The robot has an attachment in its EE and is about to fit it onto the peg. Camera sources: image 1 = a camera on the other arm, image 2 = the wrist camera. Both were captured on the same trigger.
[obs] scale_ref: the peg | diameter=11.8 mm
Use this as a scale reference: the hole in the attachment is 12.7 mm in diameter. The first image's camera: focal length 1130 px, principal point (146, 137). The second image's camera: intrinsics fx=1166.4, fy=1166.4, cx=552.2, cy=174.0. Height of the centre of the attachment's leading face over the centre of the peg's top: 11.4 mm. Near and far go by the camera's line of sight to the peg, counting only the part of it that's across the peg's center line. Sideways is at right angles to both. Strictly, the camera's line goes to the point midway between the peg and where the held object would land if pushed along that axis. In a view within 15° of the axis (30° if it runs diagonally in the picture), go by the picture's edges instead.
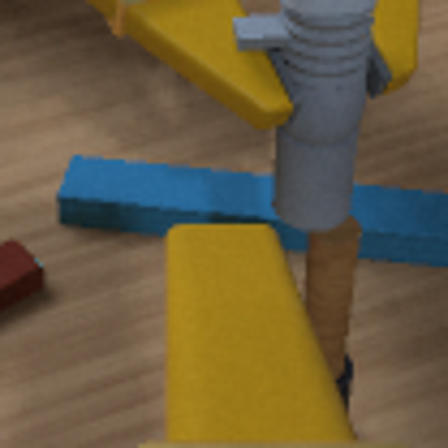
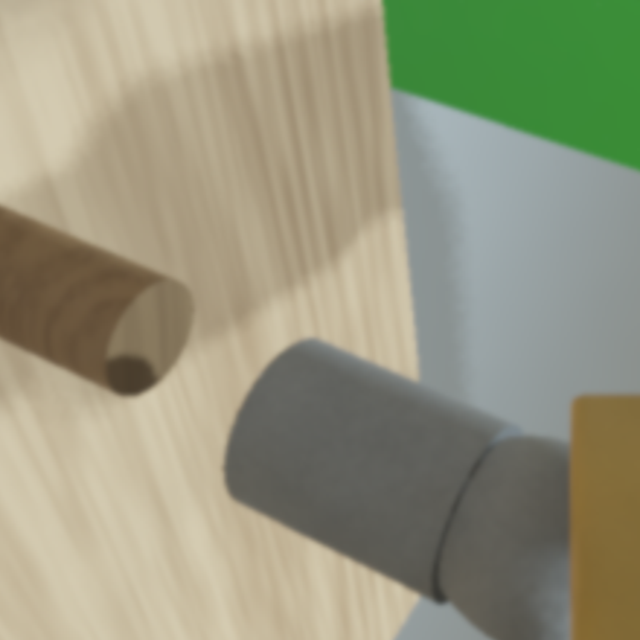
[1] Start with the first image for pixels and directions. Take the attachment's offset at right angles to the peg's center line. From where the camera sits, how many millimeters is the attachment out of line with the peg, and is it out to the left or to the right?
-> 5.8 mm, to the left
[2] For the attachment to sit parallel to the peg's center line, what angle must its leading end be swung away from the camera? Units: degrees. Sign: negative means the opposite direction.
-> 0
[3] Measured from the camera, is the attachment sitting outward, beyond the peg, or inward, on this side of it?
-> Inward
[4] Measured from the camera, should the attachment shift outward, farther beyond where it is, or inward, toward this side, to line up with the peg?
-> Outward
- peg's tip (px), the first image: (335, 227)
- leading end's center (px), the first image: (311, 206)
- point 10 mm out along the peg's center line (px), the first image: (338, 194)
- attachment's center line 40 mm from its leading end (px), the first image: (323, 53)
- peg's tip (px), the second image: (151, 338)
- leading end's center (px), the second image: (279, 419)
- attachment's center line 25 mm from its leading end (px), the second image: (505, 525)
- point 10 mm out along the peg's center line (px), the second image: (237, 377)
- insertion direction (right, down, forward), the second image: [-0.90, -0.31, 0.32]
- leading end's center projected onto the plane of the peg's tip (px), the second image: (186, 376)
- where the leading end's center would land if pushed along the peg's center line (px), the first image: (307, 244)
